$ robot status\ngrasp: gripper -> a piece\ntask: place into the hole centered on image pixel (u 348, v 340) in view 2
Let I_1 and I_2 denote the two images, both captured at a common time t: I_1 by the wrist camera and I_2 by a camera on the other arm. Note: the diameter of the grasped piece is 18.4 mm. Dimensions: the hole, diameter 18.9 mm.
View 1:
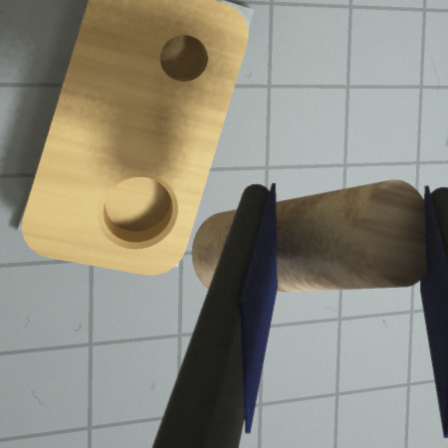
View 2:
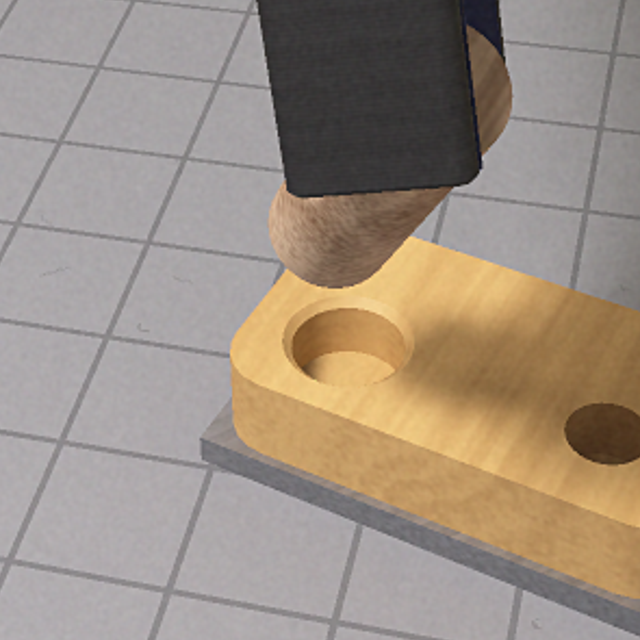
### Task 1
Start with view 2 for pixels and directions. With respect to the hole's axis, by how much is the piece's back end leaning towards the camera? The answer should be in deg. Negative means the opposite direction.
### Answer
+31.8
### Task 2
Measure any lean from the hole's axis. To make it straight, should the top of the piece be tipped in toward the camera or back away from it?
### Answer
It should be tipped 31.8 degrees back away from the camera.
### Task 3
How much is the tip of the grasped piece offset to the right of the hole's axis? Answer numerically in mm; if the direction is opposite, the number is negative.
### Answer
-3
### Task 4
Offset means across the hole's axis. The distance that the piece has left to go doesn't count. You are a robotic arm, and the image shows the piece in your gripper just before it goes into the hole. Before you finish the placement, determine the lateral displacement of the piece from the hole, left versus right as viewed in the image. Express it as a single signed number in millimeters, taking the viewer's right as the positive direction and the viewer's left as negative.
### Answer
-3 mm
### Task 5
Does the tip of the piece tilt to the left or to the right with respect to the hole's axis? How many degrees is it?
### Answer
13.1° left
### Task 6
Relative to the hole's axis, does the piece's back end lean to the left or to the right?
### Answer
right
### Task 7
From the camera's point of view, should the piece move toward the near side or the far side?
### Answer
Toward the far side.
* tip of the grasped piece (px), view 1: (226, 252)
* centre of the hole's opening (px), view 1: (138, 211)
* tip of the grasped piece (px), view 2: (331, 226)
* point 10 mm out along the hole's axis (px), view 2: (348, 295)
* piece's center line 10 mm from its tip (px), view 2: (347, 205)
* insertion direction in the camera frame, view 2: [0.05, 0.75, 0.66]
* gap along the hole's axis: 41 mm
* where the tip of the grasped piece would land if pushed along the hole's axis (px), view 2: (330, 425)
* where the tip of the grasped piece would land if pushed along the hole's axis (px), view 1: (208, 204)
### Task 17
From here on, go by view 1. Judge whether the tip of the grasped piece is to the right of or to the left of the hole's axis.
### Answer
right
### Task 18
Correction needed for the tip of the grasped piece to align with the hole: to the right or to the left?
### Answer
left
